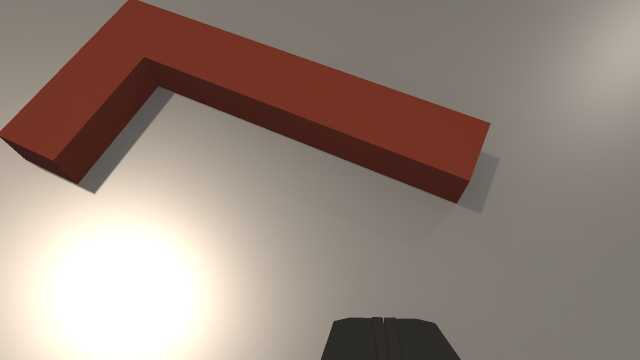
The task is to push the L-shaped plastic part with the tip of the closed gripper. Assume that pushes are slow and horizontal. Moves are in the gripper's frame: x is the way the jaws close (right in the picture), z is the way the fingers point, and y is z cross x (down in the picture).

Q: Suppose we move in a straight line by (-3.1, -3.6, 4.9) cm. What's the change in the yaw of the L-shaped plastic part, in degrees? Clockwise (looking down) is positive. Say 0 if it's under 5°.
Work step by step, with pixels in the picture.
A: The push goes from (382, 328) to (248, 73).
In the picture, it goes mostly up.
The center of mass is at (231, 96).
The push's line passes right of the center of mass.
Pushing up, right of the center of mass, turns it counterclockwise.
Answer: -18

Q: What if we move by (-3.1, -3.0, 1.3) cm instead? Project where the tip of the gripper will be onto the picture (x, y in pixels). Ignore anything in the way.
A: (218, 150)

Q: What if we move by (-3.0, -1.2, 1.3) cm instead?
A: (230, 231)

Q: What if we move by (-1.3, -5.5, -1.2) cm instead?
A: (301, 20)
